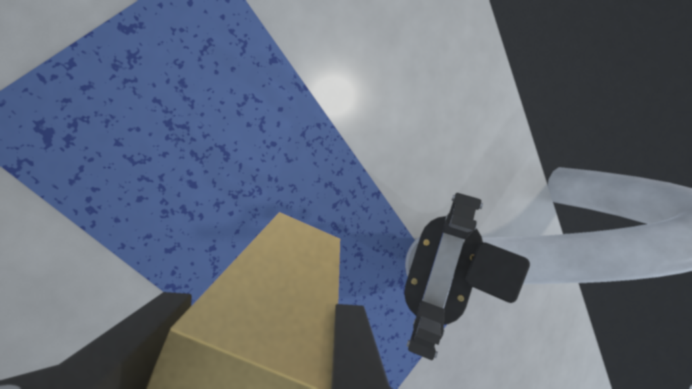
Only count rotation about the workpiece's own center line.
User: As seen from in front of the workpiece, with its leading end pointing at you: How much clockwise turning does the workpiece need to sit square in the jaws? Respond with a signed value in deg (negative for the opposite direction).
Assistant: 20.1

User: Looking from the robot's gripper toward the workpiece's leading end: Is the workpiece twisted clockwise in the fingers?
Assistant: Yes

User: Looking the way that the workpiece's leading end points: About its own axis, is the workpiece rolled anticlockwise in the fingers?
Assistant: No
